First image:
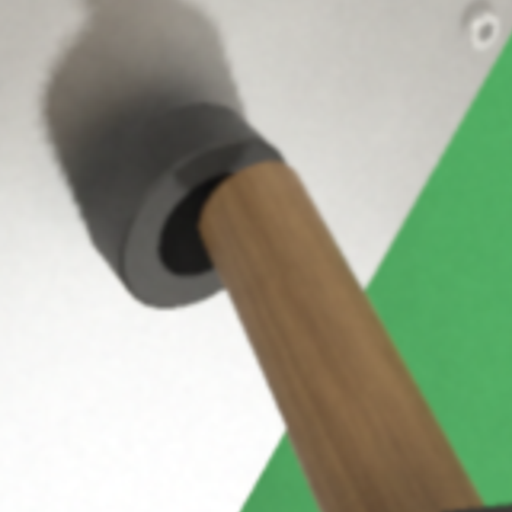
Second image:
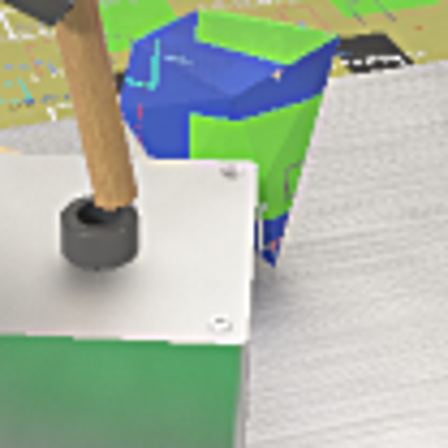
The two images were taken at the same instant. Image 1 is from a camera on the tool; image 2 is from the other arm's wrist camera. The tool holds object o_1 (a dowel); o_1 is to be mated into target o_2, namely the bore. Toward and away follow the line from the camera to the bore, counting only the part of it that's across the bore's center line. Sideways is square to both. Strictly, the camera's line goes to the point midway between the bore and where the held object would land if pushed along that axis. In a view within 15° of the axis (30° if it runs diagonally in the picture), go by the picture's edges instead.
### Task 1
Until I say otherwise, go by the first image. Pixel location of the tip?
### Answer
x=252, y=206

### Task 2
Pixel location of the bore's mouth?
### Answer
x=211, y=224

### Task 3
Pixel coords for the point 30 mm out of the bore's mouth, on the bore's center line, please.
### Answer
x=375, y=405

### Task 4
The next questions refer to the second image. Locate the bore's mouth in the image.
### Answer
x=99, y=214

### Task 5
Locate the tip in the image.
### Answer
x=116, y=196

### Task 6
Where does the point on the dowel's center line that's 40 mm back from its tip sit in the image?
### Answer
x=77, y=17

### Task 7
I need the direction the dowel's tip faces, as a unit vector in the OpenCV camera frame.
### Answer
[0.20, 0.81, 0.55]

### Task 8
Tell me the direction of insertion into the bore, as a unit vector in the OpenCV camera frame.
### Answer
[0.03, 0.79, 0.61]

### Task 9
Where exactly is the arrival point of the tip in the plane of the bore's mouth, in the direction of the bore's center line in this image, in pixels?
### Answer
x=116, y=214

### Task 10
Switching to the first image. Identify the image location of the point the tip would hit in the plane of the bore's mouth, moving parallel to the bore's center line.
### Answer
x=233, y=186

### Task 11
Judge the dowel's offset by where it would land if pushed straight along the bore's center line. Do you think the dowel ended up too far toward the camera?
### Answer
Yes

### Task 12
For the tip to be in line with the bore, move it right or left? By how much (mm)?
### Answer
Left, 3.3 mm

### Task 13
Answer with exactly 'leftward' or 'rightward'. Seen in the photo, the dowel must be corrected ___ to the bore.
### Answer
leftward

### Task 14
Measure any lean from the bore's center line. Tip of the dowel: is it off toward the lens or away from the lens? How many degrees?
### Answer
Toward the lens, 2°

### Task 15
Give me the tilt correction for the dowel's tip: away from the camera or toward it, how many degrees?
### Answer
Away from the camera, 2°

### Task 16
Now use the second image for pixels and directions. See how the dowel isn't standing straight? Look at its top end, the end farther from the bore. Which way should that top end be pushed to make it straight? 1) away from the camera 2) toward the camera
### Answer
2

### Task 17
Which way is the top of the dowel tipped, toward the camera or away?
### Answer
away

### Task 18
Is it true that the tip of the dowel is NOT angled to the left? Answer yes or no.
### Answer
yes

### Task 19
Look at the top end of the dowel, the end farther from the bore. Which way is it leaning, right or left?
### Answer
Left
